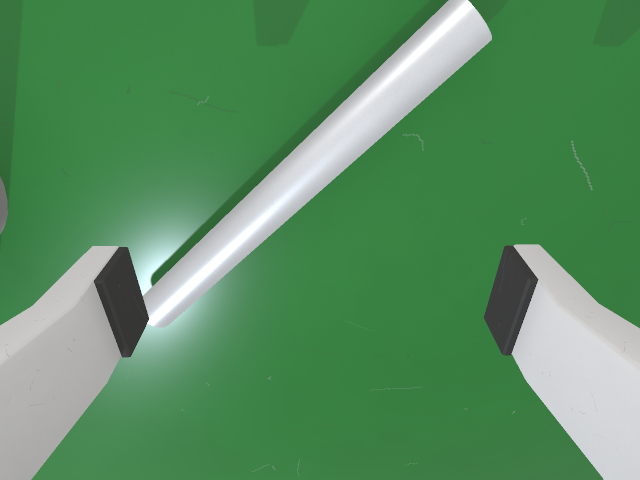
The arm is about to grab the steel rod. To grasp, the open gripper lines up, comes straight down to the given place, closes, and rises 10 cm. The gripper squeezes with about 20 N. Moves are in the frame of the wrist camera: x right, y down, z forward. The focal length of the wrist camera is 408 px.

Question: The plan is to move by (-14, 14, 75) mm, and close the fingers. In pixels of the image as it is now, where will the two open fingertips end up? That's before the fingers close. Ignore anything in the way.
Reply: (182, 298) and (389, 297)

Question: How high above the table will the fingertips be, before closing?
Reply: 9 mm

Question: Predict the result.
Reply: A finger hits the steel rod on the way in.

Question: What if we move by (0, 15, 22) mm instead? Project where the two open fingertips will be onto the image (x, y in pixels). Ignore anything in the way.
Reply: (171, 326) and (464, 324)

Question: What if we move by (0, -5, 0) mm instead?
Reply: (140, 263) and (493, 262)
